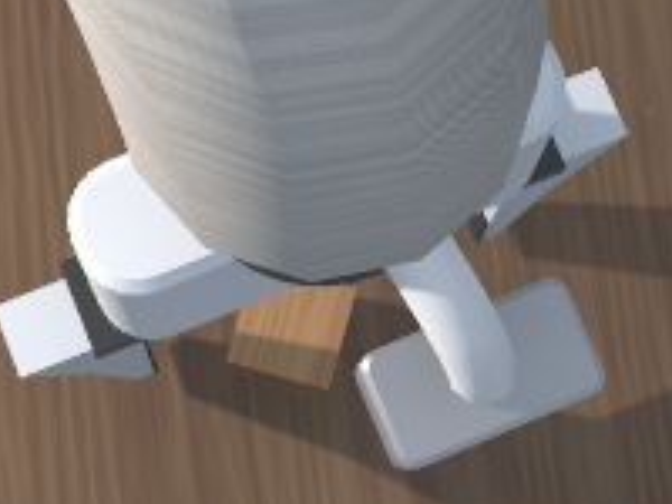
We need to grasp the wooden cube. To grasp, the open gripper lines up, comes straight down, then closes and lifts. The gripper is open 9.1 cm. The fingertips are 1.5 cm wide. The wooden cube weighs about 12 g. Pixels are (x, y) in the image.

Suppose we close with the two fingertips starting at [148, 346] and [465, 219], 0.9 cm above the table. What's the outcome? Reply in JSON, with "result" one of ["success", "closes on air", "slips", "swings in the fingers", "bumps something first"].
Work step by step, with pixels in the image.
Way in: clear.
The fingers overlap it by 1.8 cm from their tips.
They meet a corner or a slope.
That's too steep for friction to hold.
Answer: {"result": "slips"}
